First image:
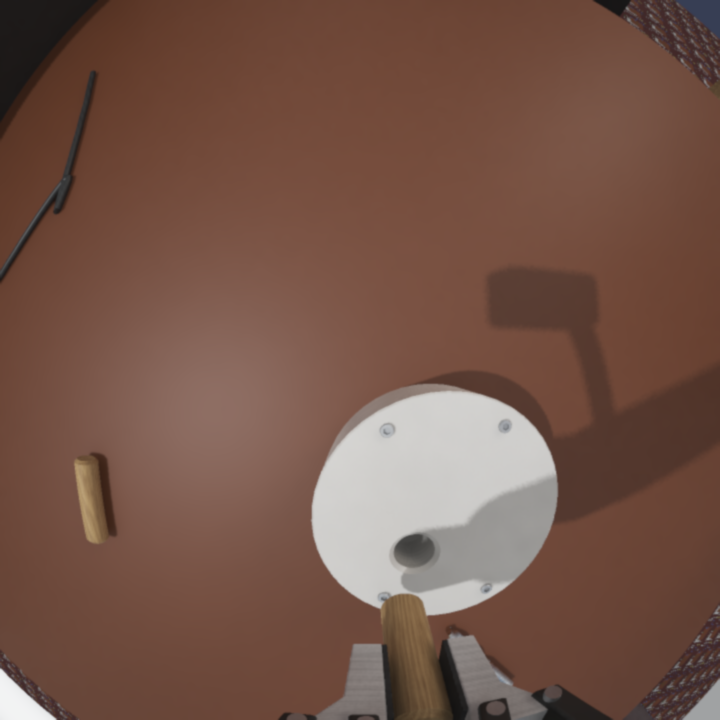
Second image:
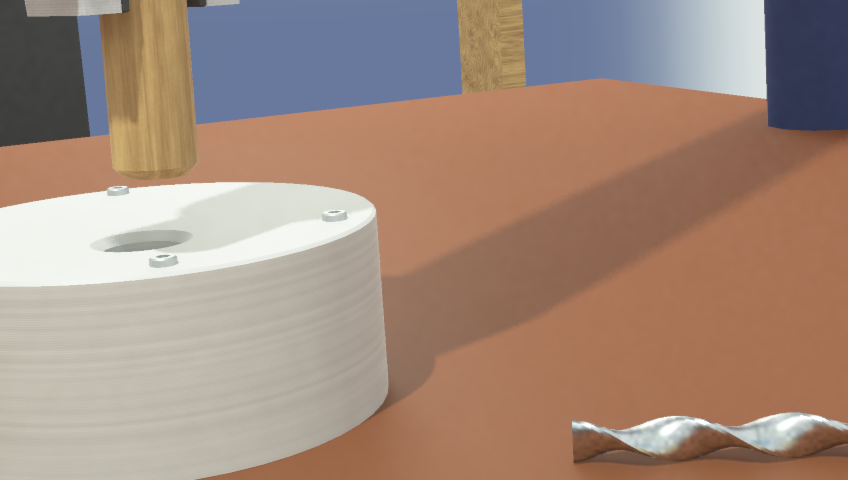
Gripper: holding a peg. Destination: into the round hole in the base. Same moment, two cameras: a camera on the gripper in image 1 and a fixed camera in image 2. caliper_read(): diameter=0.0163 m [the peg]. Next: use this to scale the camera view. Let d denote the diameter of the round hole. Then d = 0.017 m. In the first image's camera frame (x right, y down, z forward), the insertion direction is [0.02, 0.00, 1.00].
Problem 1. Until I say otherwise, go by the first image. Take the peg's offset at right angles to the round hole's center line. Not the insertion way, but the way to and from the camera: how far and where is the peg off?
13.7 mm too far from the camera

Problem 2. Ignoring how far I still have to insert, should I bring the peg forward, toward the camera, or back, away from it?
I should bring it forward.

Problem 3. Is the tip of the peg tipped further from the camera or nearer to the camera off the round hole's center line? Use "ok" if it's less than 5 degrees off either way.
ok

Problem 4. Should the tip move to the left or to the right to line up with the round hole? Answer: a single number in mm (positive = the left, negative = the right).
-8.7

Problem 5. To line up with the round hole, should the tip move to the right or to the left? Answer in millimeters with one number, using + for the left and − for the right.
-8.7

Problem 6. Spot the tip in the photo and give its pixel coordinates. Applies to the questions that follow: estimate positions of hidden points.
(401, 605)

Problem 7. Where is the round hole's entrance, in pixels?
(414, 553)

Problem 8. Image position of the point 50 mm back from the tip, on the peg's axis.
(419, 709)

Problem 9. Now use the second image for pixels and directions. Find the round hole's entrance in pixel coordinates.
(141, 240)

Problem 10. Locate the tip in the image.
(156, 175)

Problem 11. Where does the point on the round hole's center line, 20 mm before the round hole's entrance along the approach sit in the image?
(131, 143)

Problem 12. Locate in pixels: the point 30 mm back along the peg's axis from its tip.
(143, 16)

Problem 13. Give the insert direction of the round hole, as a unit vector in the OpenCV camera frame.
[0.06, 0.98, 0.20]

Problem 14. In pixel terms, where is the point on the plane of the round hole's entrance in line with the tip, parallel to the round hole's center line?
(165, 254)

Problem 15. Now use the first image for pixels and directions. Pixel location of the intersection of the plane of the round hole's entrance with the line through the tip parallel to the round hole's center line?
(398, 583)
